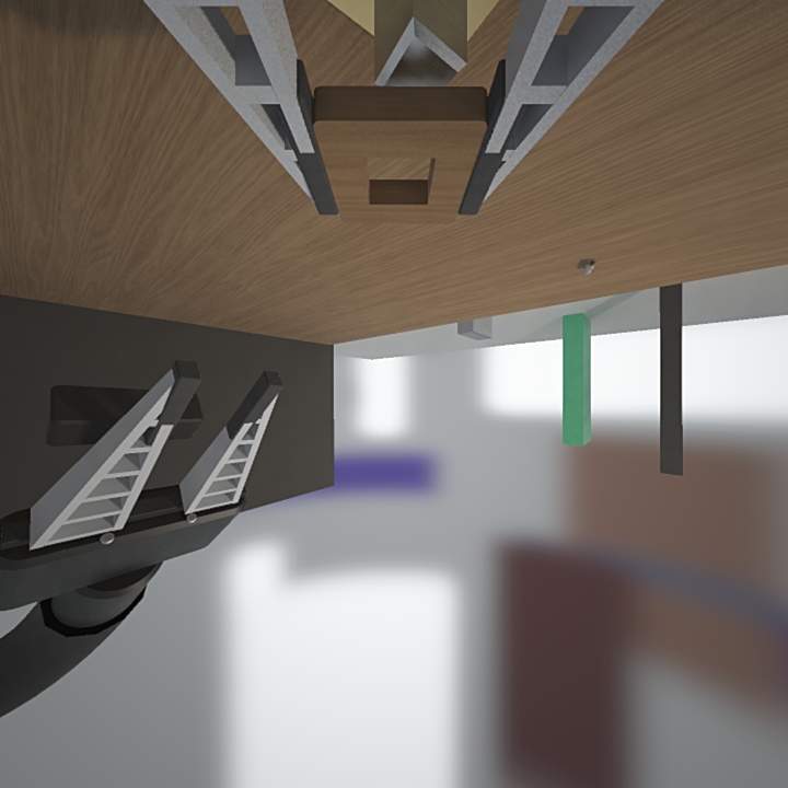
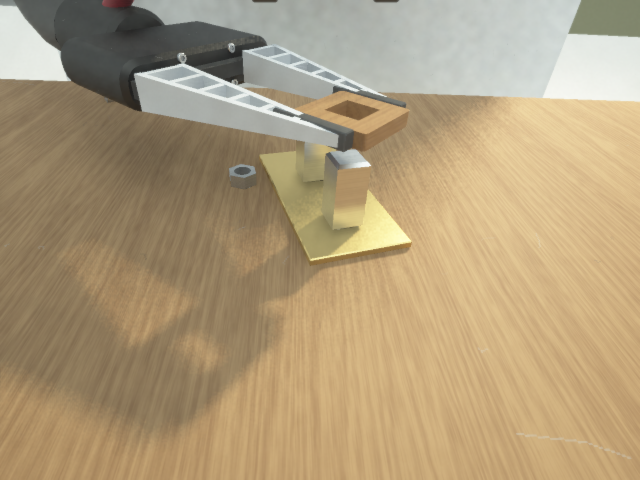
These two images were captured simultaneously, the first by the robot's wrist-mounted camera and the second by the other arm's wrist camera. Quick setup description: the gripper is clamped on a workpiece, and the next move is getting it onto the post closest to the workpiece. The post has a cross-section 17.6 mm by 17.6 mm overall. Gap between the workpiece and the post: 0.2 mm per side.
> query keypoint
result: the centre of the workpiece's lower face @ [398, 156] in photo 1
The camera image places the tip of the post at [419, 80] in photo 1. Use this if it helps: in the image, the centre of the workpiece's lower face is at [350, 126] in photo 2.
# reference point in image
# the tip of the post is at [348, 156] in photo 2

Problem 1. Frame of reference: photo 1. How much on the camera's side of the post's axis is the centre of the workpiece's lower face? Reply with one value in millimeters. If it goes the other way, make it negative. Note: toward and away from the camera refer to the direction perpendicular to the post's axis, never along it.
-2.8

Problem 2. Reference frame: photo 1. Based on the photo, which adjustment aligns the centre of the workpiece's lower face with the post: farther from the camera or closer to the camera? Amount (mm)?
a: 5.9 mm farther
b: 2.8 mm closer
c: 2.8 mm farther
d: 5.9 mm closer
b
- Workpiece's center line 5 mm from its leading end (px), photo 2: [352, 115]
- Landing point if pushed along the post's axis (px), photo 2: [347, 162]
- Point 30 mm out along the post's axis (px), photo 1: [419, 192]
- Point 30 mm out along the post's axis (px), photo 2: [354, 95]

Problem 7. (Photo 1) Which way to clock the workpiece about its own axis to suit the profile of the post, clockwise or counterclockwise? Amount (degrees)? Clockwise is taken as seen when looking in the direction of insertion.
Clockwise, 34°

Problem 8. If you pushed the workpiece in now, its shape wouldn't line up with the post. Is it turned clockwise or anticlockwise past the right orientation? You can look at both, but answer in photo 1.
It's turned anticlockwise past it.
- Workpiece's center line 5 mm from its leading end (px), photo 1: [398, 174]
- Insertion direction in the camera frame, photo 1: [0.00, -1.00, 0.00]
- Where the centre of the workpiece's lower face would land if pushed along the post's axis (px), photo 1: [398, 91]

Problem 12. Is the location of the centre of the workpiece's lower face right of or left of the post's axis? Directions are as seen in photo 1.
Left
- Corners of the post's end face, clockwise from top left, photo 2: [329, 151], [355, 149], [367, 161], [340, 164]
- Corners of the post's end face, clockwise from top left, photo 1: [414, 35], [458, 72], [423, 114], [382, 87]
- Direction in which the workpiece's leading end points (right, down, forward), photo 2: [-0.05, 0.79, 0.61]

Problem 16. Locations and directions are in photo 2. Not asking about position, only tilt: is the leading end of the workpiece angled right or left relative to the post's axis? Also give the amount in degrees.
0°
